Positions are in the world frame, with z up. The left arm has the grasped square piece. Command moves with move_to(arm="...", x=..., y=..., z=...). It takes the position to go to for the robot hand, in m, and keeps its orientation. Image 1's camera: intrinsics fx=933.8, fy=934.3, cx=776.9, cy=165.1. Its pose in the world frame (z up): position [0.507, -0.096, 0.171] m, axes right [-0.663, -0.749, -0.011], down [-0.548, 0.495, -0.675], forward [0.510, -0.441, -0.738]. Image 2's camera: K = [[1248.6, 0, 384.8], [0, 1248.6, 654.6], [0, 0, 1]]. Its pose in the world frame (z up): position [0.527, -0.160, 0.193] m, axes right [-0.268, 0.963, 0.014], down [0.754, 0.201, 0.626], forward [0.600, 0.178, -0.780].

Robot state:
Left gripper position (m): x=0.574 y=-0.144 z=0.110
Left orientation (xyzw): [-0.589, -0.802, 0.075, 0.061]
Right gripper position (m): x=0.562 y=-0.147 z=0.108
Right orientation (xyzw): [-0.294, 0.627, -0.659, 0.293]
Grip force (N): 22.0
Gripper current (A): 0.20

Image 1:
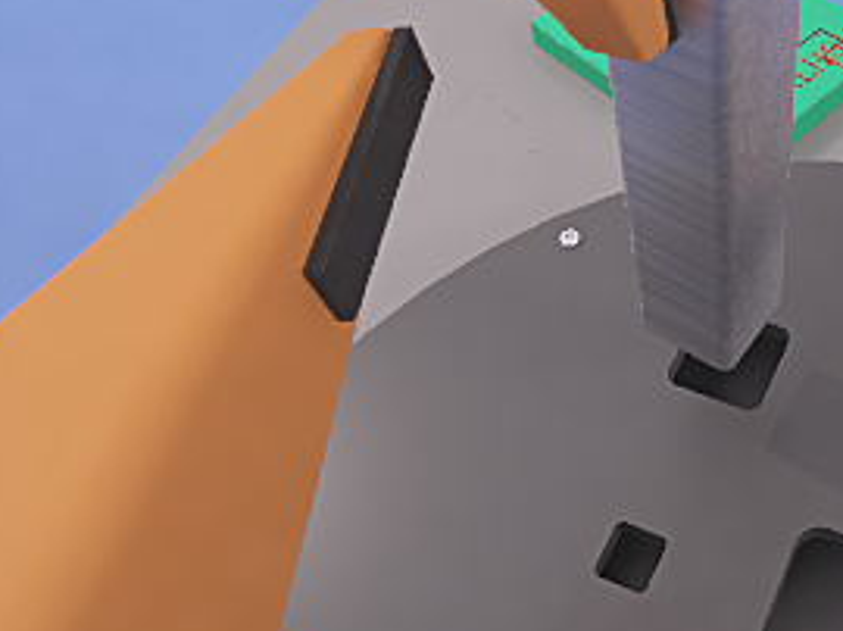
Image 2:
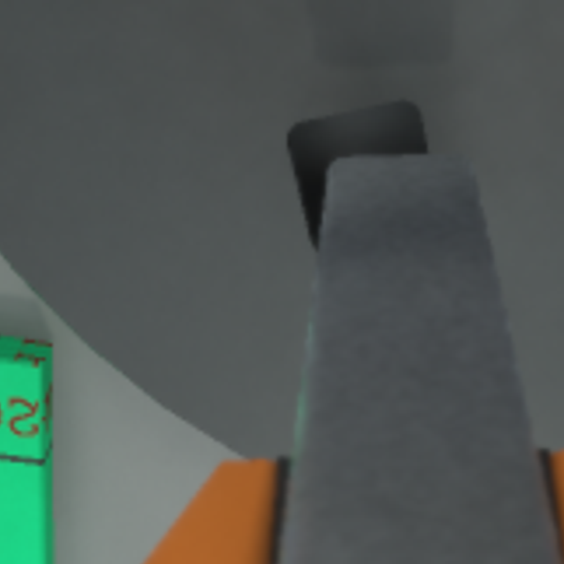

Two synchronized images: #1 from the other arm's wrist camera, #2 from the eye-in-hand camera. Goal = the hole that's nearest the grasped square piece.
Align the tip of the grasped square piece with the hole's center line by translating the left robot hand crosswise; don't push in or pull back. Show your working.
Now at x=0.574 y=-0.144 z=0.110
Move by x=0.002 y=-0.004 z=0.000
x: 0.574 + 0.002 = 0.576
y: -0.144 - 0.004 = -0.148
z: 0.110 + 0.000 = 0.110
=> move_to(arm="left", x=0.576, y=-0.148, z=0.110)
